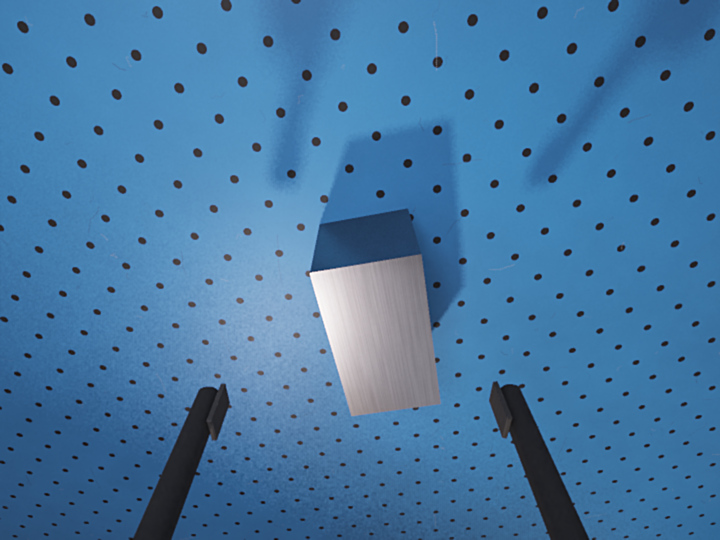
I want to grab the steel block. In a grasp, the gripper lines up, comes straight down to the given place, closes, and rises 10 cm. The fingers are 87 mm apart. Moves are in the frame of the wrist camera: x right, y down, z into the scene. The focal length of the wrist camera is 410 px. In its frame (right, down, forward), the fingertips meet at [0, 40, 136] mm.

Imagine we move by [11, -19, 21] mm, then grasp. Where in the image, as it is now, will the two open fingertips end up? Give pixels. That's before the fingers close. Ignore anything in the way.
[273, 327] and [500, 325]

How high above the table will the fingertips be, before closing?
35 mm

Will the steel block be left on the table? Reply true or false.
false

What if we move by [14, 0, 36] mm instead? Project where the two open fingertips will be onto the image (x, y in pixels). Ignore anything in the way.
[288, 367] and [496, 365]

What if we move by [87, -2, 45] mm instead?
[458, 357] and [654, 355]

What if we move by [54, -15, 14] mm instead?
[388, 340] and [625, 338]

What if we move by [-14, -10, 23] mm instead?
[210, 348] and [435, 346]
